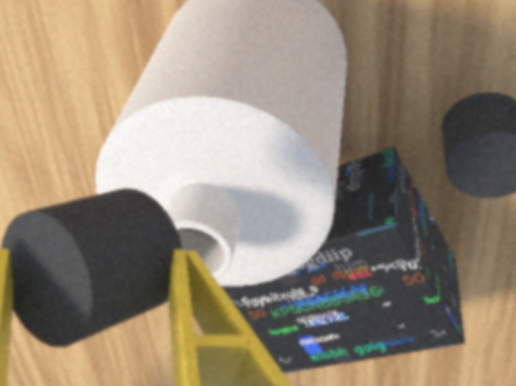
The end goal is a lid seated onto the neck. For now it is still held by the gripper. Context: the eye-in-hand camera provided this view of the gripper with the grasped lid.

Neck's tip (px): [192, 252]
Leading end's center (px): [135, 248]
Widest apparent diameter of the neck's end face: 80 px
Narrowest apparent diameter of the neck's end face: 56 px
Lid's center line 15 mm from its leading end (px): [73, 269]
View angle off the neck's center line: 44 deg
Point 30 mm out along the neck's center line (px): [159, 359]

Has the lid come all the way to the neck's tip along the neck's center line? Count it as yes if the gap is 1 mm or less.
No
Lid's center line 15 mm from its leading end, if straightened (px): [110, 309]
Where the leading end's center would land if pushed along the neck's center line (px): [166, 171]

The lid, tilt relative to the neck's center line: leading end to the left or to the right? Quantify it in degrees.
Right, 32 deg

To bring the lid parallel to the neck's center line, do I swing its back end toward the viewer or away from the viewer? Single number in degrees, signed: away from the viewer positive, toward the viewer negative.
15

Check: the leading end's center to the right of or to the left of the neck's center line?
Left

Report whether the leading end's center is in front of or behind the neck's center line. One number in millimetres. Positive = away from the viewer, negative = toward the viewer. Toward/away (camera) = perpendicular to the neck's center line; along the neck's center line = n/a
-19.4

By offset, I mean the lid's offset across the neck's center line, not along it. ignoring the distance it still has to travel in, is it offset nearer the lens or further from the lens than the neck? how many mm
nearer the lens, 19.4 mm
